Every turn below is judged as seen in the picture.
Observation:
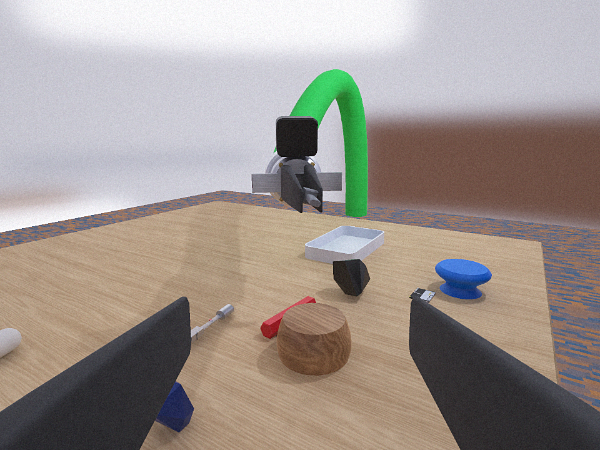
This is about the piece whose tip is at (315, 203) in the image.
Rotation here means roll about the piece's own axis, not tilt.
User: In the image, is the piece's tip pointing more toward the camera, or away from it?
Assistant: toward
